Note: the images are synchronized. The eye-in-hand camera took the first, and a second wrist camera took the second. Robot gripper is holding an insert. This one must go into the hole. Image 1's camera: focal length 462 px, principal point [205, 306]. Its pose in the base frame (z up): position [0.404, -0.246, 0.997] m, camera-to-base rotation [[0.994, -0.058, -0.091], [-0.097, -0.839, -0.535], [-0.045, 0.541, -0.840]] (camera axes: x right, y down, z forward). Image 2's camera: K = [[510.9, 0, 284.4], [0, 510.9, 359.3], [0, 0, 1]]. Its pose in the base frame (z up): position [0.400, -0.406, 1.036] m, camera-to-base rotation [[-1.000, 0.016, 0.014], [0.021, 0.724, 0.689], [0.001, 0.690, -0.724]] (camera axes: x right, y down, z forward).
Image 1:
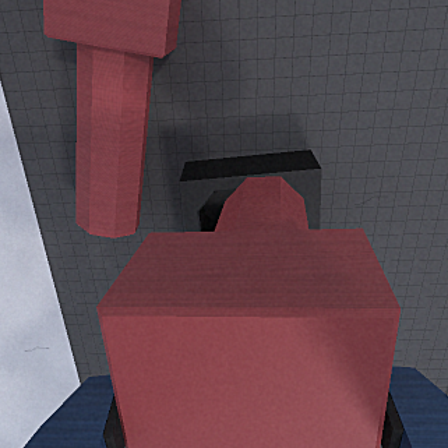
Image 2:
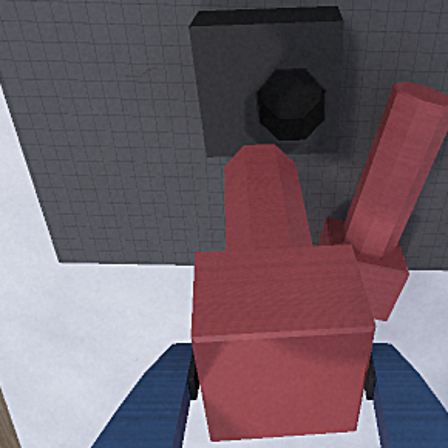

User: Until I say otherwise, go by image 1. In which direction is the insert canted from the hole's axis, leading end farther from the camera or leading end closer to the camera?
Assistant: Farther

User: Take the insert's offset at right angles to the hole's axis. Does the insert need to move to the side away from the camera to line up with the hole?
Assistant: Yes

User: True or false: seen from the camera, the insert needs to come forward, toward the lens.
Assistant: False

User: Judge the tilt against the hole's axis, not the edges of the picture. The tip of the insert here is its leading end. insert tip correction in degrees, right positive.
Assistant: -4.8
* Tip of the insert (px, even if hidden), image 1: [264, 214]
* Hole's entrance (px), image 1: [231, 221]
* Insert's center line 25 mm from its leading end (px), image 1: [262, 237]
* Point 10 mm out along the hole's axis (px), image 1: [231, 230]
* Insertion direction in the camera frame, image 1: [0.05, -0.54, 0.84]
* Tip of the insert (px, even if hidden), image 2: [260, 177]
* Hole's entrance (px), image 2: [291, 107]
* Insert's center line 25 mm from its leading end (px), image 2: [263, 209]
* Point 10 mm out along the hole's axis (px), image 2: [291, 115]
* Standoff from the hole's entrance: 35.5 mm
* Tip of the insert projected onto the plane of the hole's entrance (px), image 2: [262, 145]
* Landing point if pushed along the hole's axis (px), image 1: [259, 185]
